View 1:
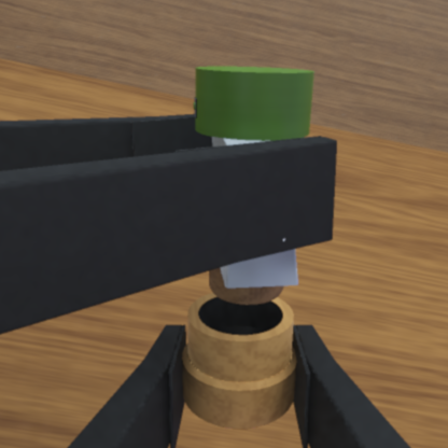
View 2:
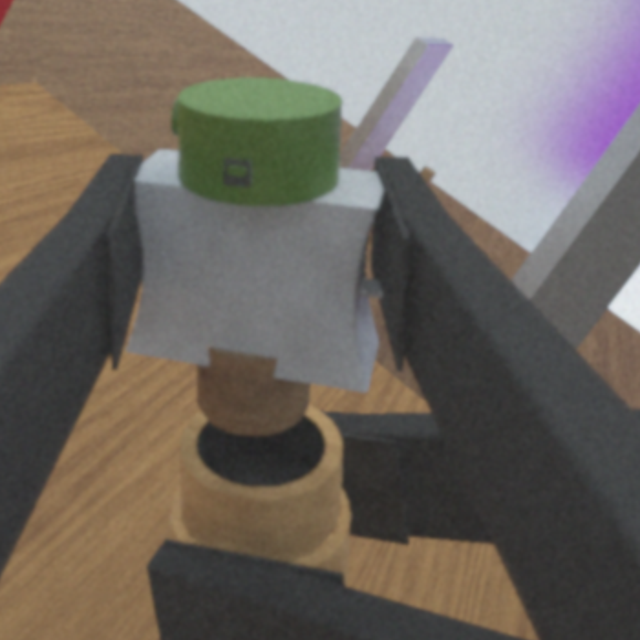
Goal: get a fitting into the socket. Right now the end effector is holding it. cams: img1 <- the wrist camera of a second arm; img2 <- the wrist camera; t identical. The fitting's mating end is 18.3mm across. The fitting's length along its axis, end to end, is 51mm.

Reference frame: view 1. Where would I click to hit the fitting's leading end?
(246, 287)
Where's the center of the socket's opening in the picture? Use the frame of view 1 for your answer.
(240, 312)
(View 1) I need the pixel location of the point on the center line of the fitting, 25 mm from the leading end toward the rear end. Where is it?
(250, 188)
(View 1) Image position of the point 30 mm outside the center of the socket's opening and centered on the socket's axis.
(244, 194)
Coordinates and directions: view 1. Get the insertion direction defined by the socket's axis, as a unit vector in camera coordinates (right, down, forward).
[-0.02, 0.94, 0.35]
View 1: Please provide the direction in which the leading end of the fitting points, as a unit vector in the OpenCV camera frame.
[-0.03, 0.93, 0.36]
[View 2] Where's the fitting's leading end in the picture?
(252, 400)
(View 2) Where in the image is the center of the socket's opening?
(261, 442)
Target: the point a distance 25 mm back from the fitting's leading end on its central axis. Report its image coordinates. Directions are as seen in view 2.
(256, 256)
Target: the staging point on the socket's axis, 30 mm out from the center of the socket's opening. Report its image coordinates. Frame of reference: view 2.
(262, 267)
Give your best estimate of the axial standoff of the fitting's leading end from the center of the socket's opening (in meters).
0.006
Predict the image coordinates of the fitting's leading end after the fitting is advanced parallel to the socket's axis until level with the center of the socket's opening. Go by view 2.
(252, 434)
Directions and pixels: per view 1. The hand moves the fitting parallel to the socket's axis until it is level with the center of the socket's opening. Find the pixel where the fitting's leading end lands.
(245, 309)
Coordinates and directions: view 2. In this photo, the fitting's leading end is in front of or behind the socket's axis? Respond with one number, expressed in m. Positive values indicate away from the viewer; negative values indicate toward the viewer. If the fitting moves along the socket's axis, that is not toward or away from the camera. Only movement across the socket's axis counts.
0.002
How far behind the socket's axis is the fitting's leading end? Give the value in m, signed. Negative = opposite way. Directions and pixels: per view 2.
0.002
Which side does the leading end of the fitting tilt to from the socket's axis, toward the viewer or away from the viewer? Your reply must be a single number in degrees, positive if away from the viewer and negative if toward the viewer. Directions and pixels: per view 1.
1
